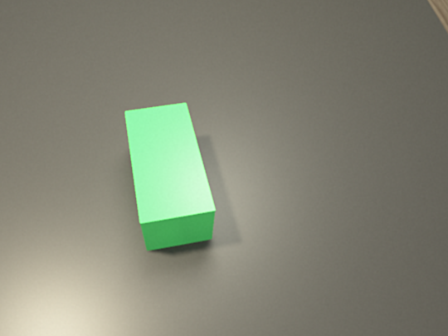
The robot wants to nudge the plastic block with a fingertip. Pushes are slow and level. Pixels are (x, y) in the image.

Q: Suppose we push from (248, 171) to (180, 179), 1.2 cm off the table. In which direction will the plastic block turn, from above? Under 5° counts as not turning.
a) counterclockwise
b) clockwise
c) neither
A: c
